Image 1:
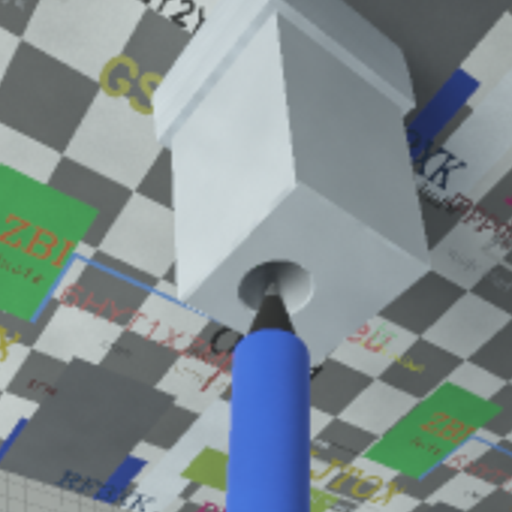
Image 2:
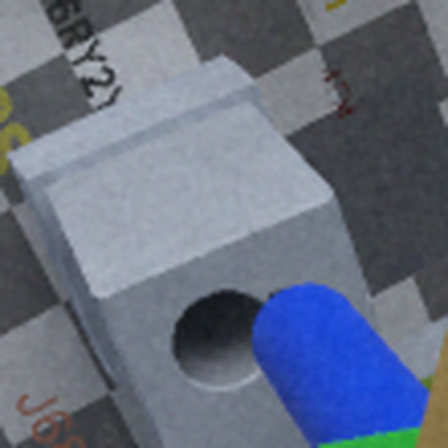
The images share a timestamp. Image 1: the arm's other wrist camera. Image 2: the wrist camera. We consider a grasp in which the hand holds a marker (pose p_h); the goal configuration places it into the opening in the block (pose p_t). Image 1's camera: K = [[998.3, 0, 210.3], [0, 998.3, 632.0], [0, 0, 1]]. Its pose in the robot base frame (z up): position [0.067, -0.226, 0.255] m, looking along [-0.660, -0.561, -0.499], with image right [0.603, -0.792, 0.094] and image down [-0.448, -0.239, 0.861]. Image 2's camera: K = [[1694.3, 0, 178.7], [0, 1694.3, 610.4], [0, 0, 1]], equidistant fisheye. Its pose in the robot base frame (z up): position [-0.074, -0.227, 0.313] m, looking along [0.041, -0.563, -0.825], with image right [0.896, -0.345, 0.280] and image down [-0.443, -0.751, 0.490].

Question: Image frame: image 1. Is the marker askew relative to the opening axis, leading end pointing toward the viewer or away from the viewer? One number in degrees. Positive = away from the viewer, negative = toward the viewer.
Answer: +4
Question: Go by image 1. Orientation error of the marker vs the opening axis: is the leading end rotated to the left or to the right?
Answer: Right
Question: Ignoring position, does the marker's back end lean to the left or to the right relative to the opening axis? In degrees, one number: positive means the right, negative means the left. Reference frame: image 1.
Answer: -5
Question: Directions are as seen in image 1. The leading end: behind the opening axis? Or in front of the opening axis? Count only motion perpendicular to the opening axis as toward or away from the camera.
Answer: In front
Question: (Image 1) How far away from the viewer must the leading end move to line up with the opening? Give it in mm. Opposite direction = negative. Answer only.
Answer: +12.8
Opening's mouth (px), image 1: (275, 290)
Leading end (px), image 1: (272, 285)
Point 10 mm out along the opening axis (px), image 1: (279, 323)
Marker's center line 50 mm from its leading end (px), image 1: (268, 473)
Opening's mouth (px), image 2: (224, 340)
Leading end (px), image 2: (274, 295)
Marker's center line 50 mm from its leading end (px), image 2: (360, 408)
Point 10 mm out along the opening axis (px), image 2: (239, 366)
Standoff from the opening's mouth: 11.5 mm
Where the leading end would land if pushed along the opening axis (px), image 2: (255, 268)
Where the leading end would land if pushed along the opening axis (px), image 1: (269, 246)
